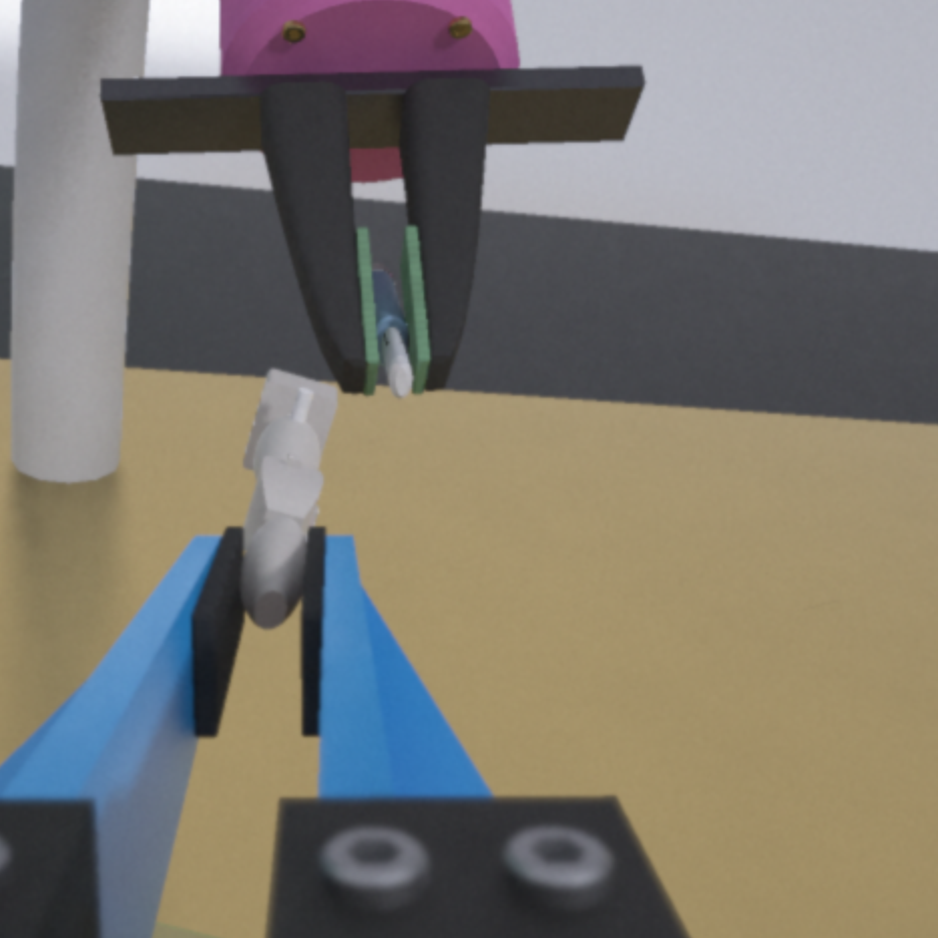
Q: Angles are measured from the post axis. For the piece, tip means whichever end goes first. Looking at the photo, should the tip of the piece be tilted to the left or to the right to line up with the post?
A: To the left.

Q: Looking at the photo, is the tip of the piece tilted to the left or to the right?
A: To the right.

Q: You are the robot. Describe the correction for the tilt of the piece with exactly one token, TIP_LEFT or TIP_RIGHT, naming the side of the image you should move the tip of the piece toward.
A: TIP_LEFT

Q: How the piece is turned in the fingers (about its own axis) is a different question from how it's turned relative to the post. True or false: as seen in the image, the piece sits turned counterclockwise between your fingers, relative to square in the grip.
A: False

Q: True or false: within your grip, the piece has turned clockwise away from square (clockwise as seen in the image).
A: True

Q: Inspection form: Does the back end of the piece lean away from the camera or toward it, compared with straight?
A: The back end leans 9° toward the camera.

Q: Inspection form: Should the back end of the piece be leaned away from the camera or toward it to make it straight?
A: The back end should be leaned 9° away from the camera.

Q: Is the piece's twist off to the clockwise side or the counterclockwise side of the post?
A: clockwise

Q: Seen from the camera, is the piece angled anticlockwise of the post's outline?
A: No

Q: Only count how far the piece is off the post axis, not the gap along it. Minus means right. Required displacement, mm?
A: -20.9 mm

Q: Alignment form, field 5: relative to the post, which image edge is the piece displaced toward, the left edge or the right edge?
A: Left edge

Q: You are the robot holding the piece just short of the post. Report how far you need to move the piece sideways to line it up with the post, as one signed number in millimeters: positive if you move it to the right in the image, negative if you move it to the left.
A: +20.9 mm
